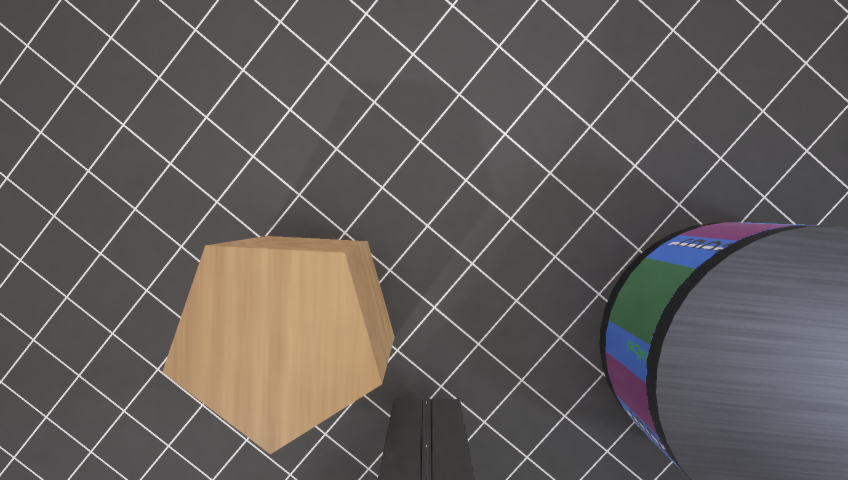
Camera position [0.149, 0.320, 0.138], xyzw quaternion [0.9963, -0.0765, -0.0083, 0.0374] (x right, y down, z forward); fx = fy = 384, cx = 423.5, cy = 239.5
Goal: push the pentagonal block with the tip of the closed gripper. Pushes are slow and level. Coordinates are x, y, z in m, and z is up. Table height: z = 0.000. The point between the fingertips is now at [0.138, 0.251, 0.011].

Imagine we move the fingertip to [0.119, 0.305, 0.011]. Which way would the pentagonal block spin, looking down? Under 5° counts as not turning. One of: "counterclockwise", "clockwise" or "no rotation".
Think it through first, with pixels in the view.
The push goes from [426, 415] to [346, 270].
In the view, it goes mostly up.
The center of mass is at [297, 322]. Projected to the push's height, it's at [305, 315].
The push's line passes right of the center of mass.
Pushing up, right of the center of mass, turns it counterclockwise.
Answer: counterclockwise

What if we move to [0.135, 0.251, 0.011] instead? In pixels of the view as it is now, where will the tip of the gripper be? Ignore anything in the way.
[418, 416]
